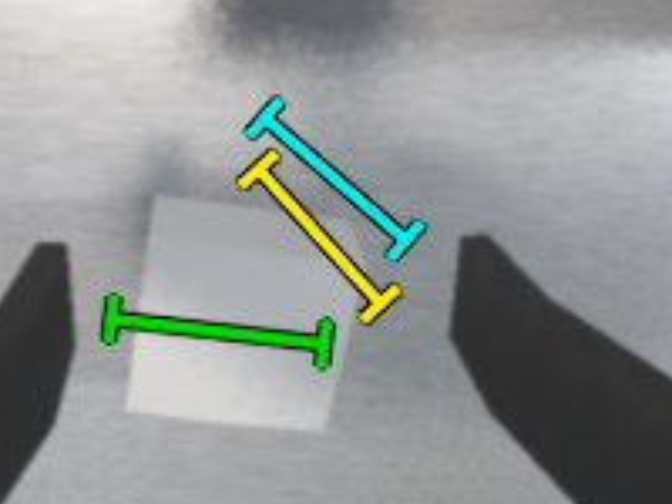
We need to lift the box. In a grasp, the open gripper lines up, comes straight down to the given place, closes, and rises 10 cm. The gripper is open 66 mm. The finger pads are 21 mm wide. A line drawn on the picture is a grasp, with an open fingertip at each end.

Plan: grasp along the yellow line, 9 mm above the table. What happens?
It slips out as the fingers close.
